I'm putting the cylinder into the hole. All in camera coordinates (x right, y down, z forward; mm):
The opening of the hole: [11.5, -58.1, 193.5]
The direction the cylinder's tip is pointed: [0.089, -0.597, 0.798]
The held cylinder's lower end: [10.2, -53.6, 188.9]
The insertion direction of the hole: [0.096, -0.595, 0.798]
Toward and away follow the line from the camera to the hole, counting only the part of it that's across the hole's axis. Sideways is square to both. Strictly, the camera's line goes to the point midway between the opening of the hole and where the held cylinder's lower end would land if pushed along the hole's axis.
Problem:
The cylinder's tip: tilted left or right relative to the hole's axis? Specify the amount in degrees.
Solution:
0°
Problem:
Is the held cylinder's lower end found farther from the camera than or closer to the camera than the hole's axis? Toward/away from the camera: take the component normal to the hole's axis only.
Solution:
farther
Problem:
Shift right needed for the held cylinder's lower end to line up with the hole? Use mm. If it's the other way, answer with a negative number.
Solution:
0.6
